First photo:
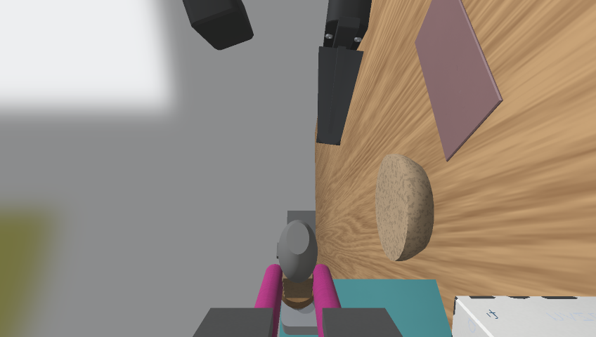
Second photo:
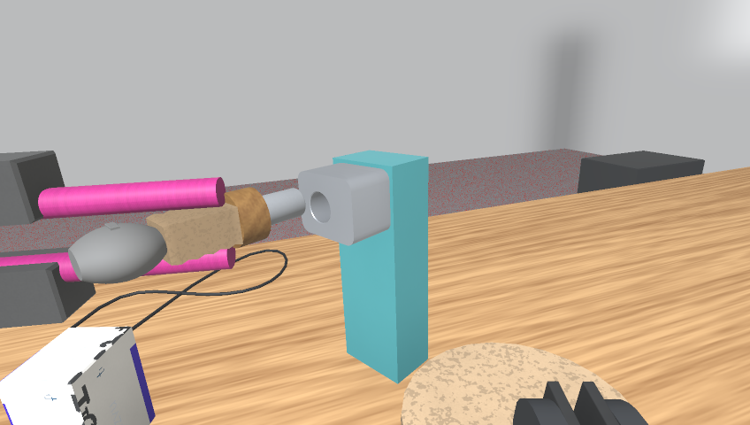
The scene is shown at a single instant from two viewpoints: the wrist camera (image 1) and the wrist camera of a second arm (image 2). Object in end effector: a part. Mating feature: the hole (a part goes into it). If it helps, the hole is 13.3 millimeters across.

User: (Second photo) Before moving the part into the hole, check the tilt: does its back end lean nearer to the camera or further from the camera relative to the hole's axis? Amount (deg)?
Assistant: 0°
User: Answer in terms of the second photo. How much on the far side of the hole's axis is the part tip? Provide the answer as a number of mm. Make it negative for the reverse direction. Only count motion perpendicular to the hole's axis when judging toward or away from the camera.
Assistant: 0.2
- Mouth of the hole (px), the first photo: [305, 301]
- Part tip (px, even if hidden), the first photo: [297, 299]
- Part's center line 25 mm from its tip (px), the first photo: [297, 284]
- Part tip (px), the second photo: [297, 201]
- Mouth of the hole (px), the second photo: [319, 207]
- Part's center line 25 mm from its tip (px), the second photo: [240, 217]
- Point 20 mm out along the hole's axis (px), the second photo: [279, 220]
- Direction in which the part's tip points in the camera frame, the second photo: [0.69, -0.26, 0.68]
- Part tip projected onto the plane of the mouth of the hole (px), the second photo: [315, 196]
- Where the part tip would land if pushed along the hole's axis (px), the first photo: [297, 304]
